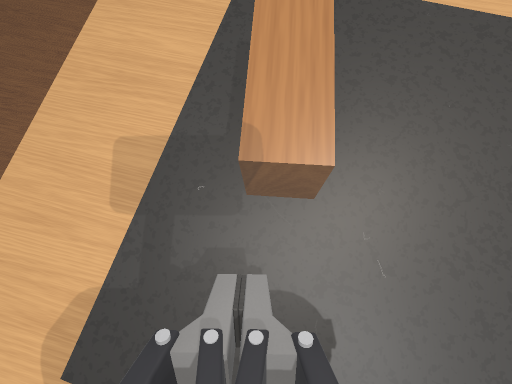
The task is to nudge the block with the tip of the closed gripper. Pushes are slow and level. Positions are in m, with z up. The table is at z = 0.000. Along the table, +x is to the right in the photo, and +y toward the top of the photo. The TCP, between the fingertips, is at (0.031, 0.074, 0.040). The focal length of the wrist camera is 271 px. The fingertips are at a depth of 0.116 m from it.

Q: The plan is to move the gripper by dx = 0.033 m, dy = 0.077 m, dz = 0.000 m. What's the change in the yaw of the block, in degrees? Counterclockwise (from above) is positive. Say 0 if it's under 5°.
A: 10
